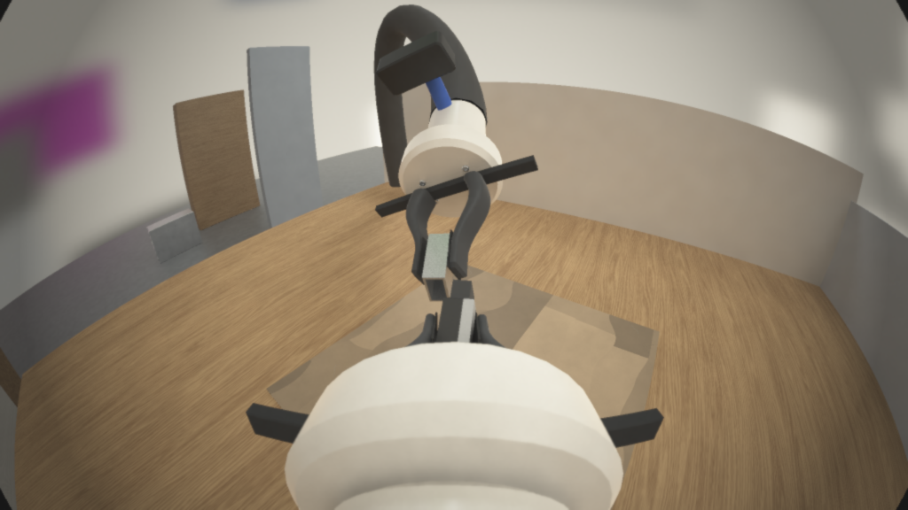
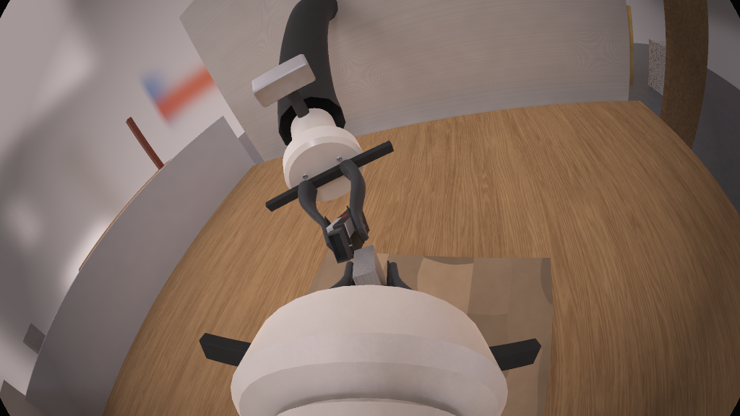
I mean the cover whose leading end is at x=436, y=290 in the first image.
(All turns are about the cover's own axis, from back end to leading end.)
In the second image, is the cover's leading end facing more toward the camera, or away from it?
Away
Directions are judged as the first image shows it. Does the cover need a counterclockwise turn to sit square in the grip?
Yes
